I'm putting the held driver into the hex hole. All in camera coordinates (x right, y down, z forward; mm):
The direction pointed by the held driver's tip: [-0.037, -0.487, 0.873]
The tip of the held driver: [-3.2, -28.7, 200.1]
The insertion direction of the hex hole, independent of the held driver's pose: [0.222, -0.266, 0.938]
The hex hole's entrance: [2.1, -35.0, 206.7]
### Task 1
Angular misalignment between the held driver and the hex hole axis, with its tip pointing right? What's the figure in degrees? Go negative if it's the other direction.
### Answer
-15
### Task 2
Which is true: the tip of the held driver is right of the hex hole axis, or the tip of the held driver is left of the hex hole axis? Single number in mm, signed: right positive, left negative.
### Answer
-3.4
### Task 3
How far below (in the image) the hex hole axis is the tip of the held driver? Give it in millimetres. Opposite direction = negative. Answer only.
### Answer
4.2
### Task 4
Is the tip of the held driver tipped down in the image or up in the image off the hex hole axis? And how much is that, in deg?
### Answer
Up, 13 degrees
